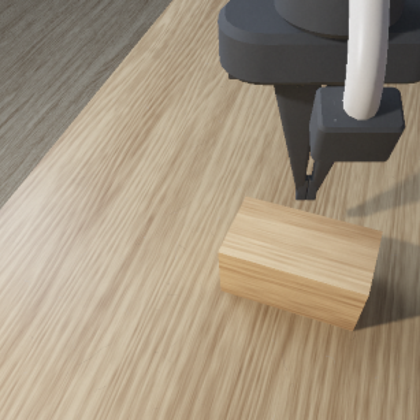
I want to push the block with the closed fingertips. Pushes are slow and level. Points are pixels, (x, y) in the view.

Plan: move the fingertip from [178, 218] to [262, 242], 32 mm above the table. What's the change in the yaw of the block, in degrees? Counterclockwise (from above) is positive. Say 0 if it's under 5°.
0

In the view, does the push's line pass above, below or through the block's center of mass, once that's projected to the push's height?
Through it

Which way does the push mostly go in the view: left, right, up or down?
right
